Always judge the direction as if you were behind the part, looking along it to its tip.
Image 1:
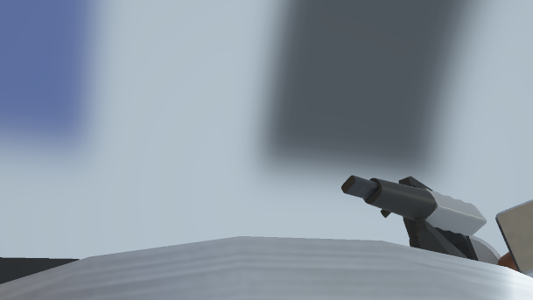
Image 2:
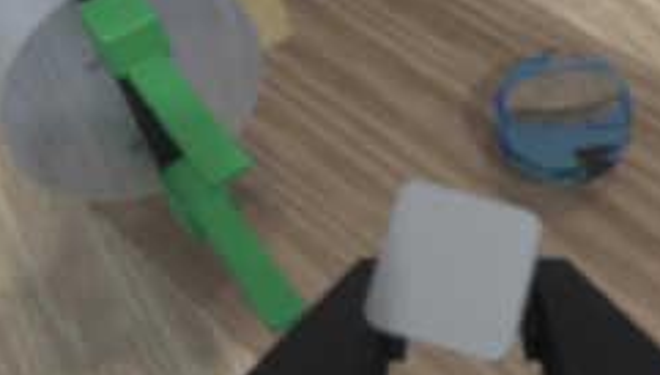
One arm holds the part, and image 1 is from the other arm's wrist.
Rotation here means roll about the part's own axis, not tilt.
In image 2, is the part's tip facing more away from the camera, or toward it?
away
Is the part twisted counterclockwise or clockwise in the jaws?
clockwise
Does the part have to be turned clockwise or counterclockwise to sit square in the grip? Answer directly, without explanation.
counterclockwise
